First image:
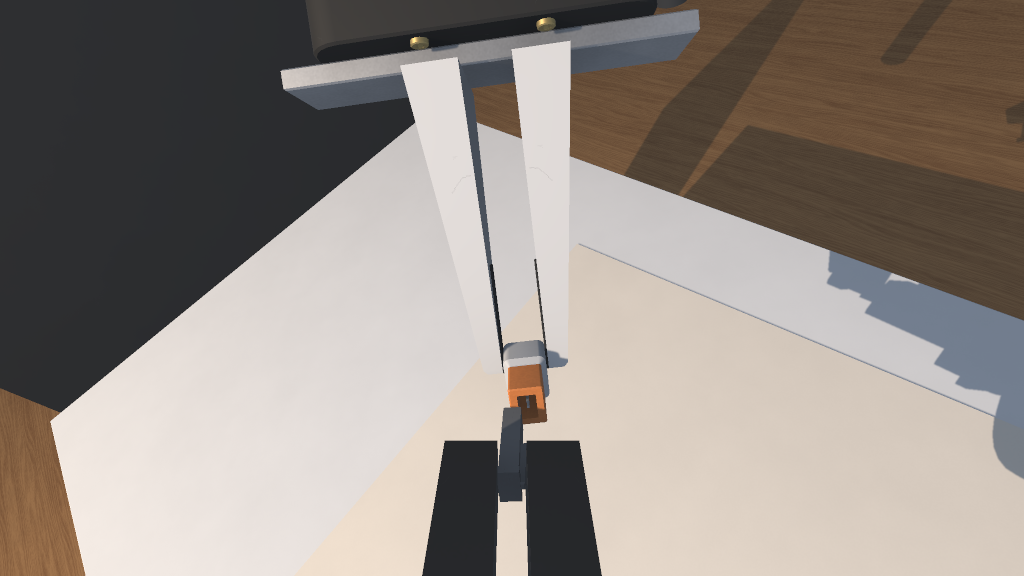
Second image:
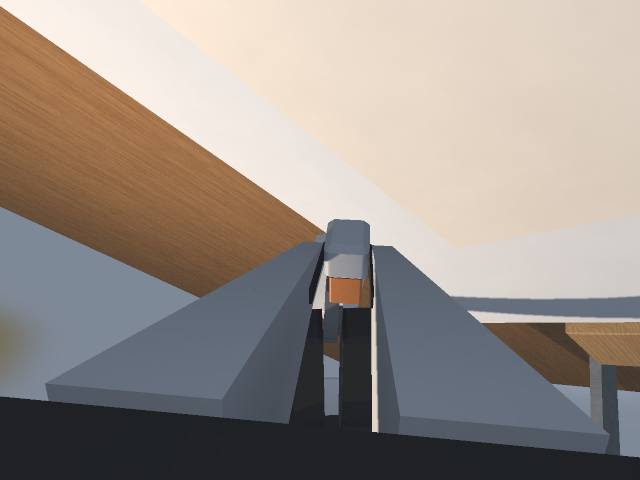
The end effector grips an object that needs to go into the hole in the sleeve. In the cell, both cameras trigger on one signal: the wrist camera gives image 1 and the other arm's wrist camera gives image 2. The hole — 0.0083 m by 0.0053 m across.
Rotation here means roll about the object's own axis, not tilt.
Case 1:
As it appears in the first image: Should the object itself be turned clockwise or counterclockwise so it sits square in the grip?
clockwise
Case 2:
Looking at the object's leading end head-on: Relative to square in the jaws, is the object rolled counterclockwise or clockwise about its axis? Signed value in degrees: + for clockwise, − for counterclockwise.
5
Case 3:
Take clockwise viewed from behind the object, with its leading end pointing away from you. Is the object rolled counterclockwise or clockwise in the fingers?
counterclockwise
